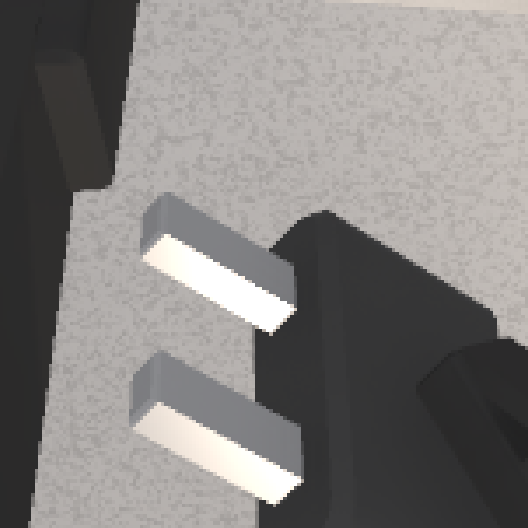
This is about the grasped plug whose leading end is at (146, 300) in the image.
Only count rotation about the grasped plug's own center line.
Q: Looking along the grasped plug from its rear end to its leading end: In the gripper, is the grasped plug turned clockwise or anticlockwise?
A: Clockwise
